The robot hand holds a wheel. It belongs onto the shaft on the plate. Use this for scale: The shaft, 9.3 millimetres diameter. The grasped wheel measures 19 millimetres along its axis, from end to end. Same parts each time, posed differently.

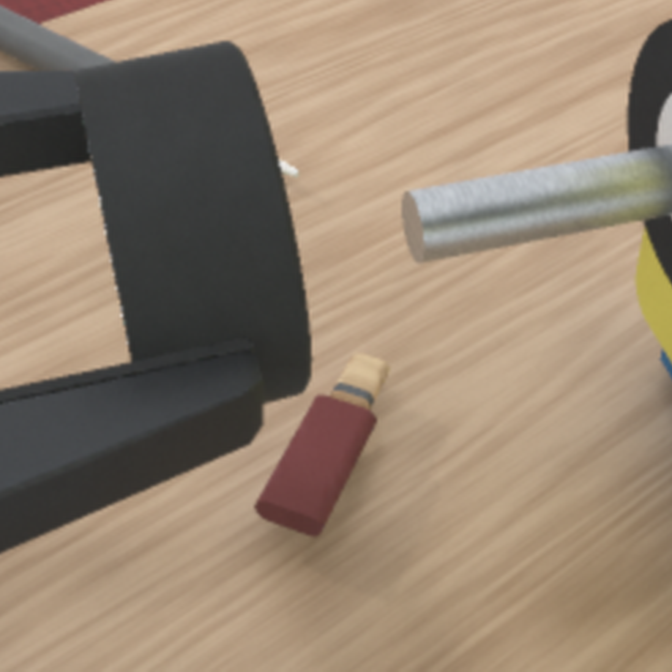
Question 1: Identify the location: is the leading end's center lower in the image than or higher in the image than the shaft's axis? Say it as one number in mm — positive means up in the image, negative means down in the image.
4.8
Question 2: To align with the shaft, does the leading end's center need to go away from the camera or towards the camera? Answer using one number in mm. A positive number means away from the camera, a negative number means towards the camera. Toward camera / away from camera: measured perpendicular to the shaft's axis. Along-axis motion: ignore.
4.8
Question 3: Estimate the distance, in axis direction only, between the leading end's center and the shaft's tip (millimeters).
18.5

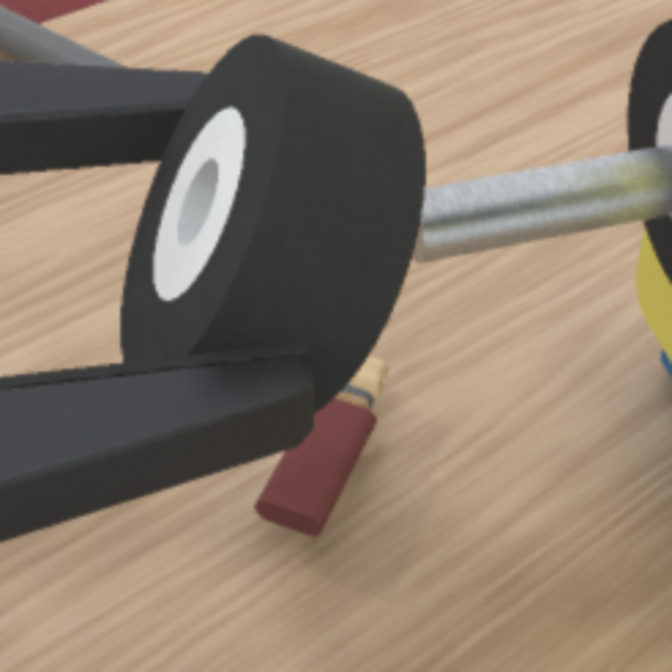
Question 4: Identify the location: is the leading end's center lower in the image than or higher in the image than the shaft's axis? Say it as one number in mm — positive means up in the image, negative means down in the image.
-0.9
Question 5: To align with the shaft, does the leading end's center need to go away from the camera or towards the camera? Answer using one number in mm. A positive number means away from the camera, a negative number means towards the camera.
1.1
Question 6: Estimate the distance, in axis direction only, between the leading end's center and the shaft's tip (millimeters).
10.3

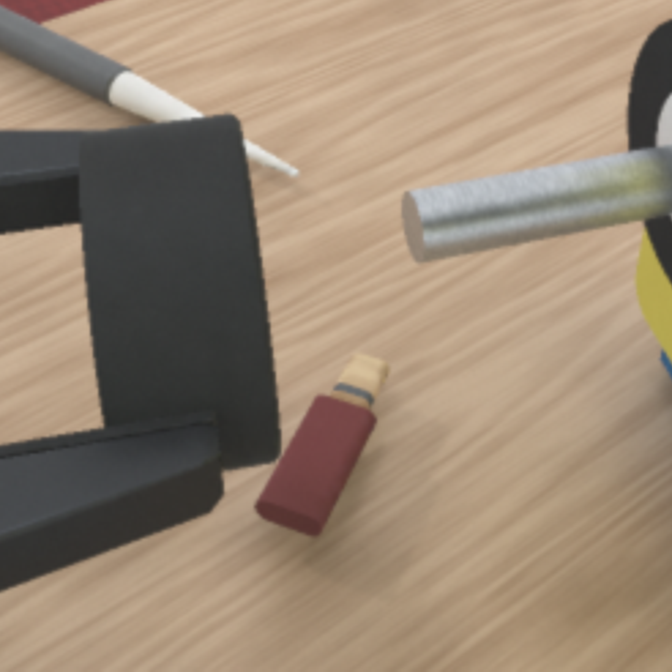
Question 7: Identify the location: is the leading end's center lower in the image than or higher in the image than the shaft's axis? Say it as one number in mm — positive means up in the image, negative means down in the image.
-3.2
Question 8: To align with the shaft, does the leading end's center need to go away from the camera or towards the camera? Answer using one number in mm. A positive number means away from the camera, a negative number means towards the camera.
-2.8
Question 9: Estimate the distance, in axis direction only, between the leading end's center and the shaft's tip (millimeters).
19.8

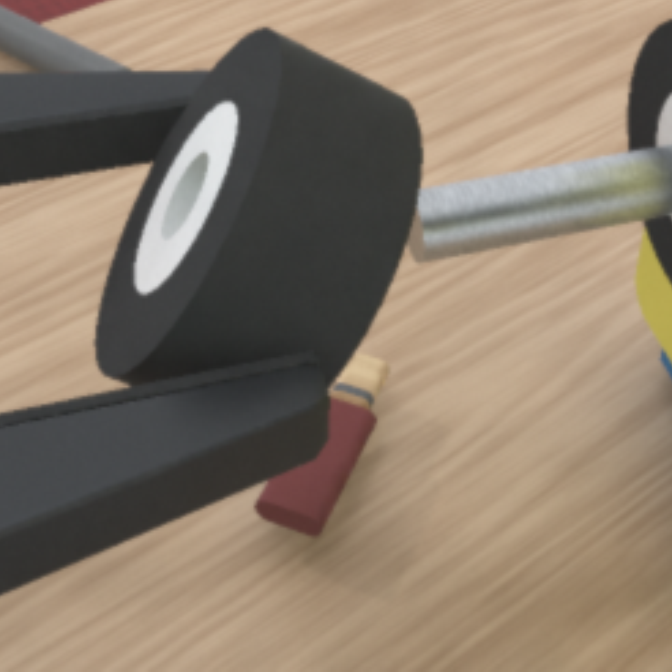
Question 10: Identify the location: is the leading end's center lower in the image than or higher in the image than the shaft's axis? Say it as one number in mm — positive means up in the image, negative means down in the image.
-1.8
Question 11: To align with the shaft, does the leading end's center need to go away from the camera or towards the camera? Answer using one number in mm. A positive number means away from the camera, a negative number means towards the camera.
7.0
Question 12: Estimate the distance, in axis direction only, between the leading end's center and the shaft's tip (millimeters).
13.0

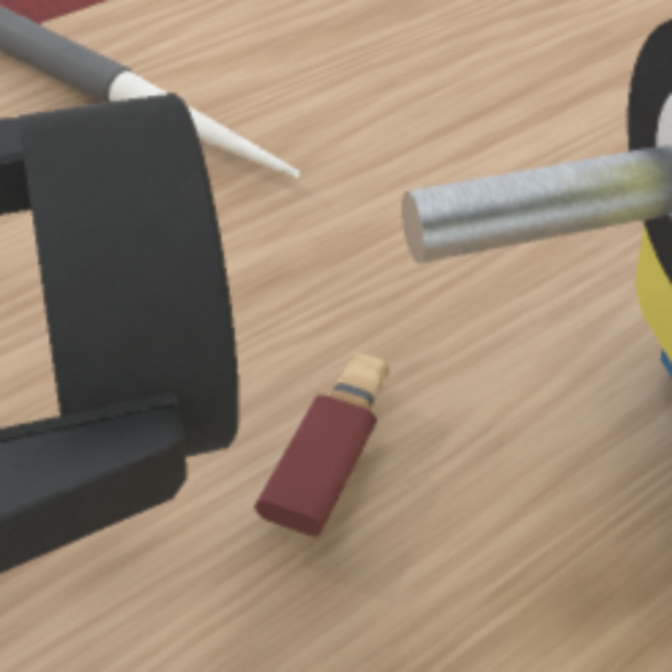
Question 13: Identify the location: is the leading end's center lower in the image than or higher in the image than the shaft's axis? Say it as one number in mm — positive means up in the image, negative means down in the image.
0.0
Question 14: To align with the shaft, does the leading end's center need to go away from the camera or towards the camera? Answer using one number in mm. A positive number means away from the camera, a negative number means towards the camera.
0.0
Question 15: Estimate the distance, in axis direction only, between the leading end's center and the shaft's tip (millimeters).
26.4

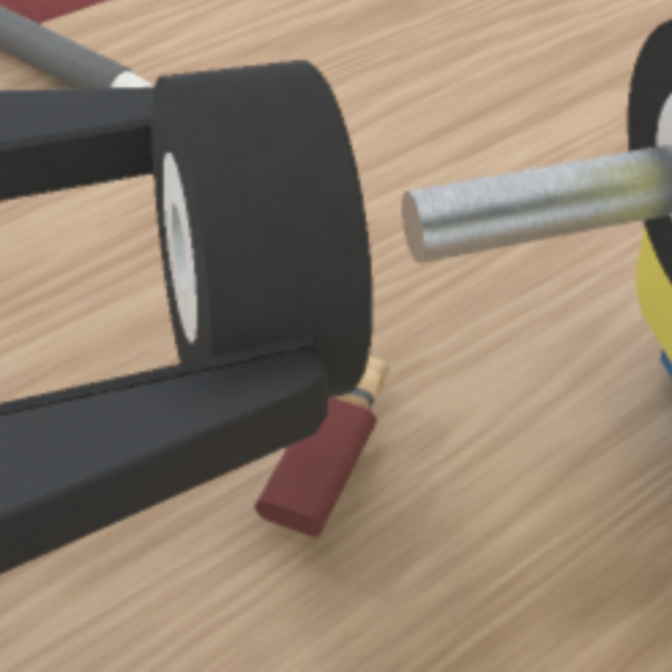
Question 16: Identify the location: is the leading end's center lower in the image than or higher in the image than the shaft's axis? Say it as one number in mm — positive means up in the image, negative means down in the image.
2.4
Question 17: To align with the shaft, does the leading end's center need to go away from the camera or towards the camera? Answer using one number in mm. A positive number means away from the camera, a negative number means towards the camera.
-5.0
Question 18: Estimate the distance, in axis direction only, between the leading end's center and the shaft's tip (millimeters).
9.8

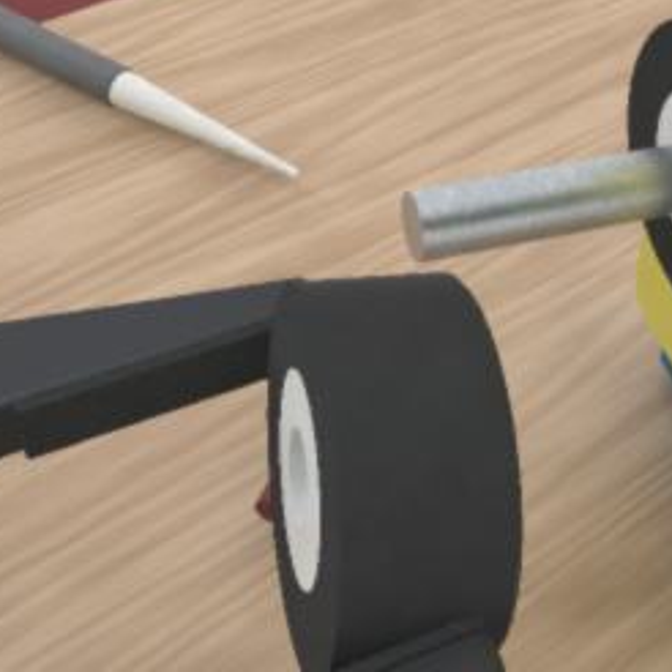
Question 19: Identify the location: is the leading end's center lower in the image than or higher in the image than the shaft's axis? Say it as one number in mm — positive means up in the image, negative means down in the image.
-27.7
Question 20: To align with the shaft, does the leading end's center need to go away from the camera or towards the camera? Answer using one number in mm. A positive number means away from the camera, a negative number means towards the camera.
10.8
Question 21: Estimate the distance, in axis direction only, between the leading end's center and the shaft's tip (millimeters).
2.6

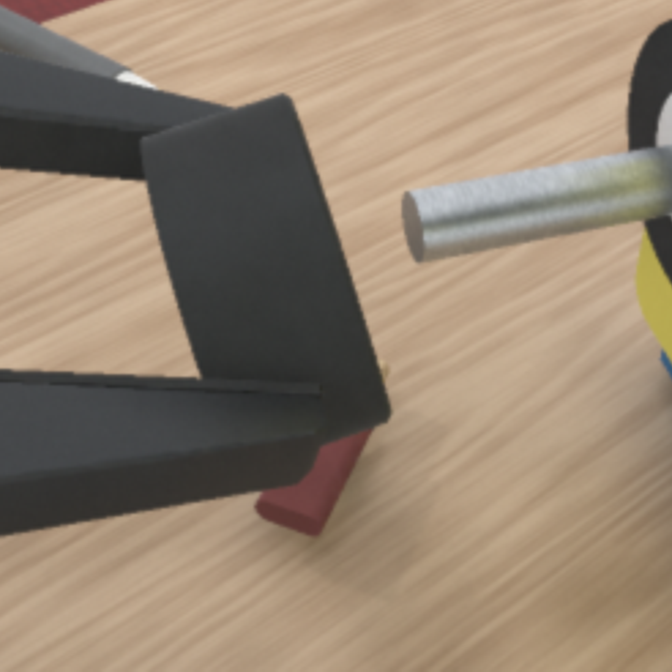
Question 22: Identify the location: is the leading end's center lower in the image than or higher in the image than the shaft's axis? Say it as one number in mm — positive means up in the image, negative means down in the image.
-1.5
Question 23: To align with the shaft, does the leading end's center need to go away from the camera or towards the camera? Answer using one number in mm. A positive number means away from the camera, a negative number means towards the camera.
-1.5
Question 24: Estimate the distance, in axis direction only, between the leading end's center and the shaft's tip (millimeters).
9.4
